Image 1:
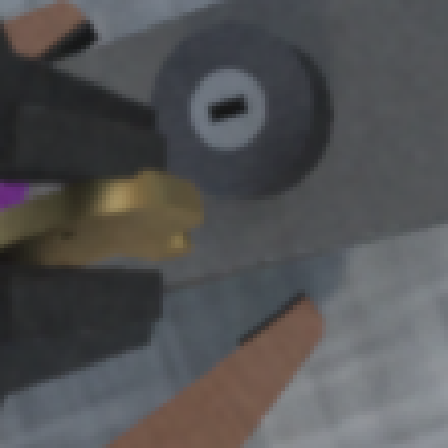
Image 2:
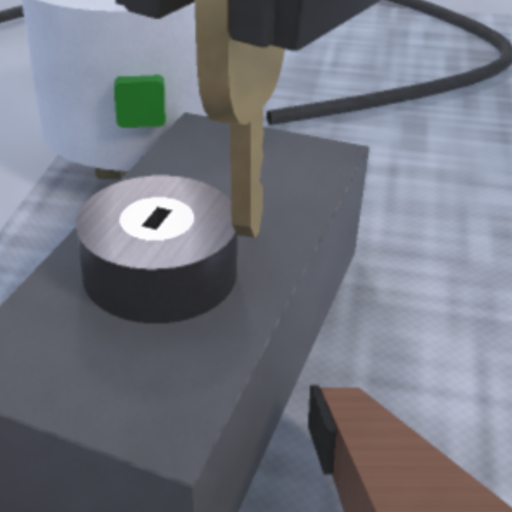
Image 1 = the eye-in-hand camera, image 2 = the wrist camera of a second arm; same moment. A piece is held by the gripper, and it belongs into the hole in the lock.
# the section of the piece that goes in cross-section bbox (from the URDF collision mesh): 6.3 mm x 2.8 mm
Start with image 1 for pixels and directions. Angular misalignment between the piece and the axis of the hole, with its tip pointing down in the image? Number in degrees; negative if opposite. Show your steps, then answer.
Tip at (180, 246)
30 mm back along its center line: (92, 229)
If it were straight, that would be at (76, 250)
The difference has a component of 23.6 px up in the image
At about 8.37 px/mm, that's 23.6 / 8.37 = 2.8 mm
Its tail end leans asin(2.8 / 30) = 5° that way, so its tip points down in the image
=> 5

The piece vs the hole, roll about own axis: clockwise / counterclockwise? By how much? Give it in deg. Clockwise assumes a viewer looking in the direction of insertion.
Counterclockwise, 3°

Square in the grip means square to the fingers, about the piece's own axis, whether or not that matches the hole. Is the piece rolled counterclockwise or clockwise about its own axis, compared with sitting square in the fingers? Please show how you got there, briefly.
Across its tip, its midline runs from (178, 237) to (182, 255)
Square in the fingers, that would run from (181, 237) to (180, 256)
So it's rolled about 18° counterclockwise
=> Counterclockwise

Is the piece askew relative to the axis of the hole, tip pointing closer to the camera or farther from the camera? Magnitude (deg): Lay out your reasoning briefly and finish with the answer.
If it were straight, the piece would be seen about 24° from end-on
It's seen about 21° from end-on
Its tail end leans 24 - 21 = 3° closer to the camera, so its tip points farther from the camera
=> Farther, 3°

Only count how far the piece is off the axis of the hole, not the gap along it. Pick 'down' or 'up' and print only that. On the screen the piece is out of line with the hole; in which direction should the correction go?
up

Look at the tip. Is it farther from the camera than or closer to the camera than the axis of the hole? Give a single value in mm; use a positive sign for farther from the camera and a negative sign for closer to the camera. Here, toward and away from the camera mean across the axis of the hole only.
1.3

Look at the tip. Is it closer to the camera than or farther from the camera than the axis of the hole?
Farther

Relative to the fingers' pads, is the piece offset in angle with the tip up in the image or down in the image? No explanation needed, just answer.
Down
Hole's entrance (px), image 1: (227, 109)
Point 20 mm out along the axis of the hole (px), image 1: (173, 92)
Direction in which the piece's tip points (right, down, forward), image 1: [0.44, 0.07, 0.89]
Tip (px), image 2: (247, 233)
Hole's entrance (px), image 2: (156, 218)
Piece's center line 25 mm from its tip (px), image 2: (247, 63)
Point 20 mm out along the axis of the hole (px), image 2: (151, 110)
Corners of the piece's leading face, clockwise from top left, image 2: (240, 228), (259, 231), (255, 238), (236, 235)
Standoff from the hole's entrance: 8.4 mm
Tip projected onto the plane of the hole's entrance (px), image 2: (246, 278)
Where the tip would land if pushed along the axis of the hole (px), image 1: (202, 245)

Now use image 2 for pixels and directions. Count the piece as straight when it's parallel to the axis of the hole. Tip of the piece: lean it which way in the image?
Left

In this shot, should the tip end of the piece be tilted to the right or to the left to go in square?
It should be tilted to the left.
